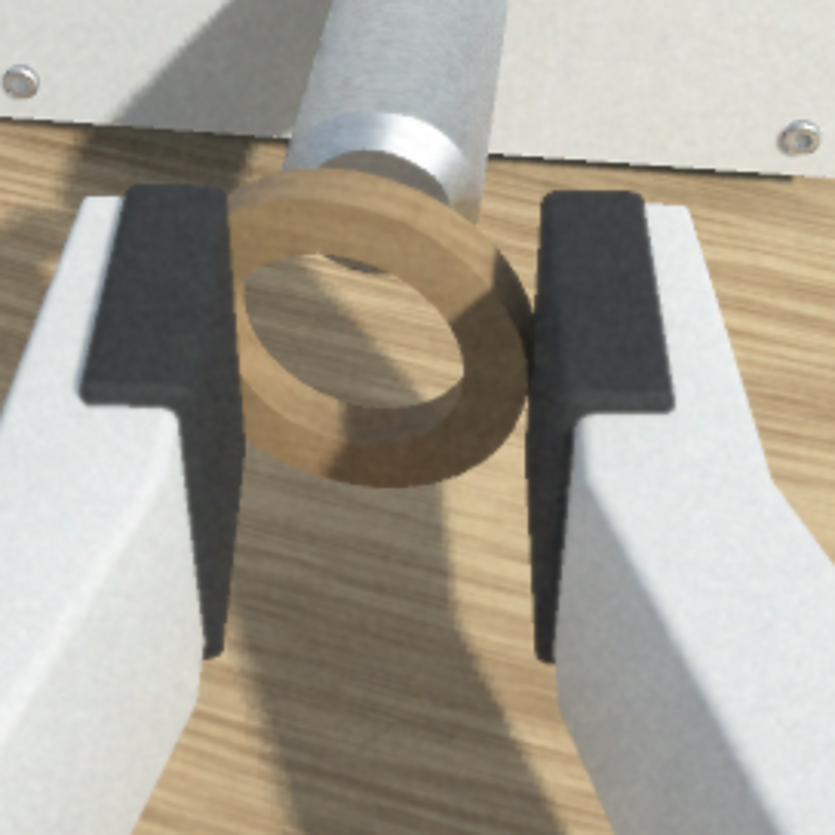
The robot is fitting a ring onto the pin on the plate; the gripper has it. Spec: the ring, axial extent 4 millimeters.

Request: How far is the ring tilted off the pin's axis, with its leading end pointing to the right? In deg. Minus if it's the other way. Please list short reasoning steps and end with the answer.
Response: Leading end at (358, 317)
10 mm back along its center line: (318, 408)
If it were straight, that would be at (338, 411)
The difference has a component of 20.2 px to the left
At about 14.47 px/mm, that's 20.2 / 14.47 = 1.4 mm
Its rear end leans asin(1.4 / 10) = 8° that way, so its leading end points to the right
=> 8
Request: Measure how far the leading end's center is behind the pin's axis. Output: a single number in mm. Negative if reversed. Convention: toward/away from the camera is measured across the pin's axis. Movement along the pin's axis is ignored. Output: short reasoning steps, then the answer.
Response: Leading end at (358, 317), pin at (375, 212)
Gap along the axis ≈ 7.4 mm
Pushed straight on, it lands at (371, 255)
Its miss has a component of 43.1 px away from the viewer
Scale that way ≈ 10.25 px/mm
Offset = 43.1 / 10.25 = 4.2 mm
=> 4.2
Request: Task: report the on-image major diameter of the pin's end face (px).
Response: 152 px
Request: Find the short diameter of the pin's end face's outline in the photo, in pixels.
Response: 120 px
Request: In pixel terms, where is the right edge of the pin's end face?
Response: (450, 228)
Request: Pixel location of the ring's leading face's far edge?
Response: (332, 440)
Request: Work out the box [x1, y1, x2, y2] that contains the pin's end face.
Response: [301, 149, 451, 271]
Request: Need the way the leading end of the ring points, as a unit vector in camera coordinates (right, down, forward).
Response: [0.24, -0.53, 0.81]
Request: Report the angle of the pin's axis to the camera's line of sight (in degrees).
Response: 38°
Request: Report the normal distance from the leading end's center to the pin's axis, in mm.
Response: 4.2 mm
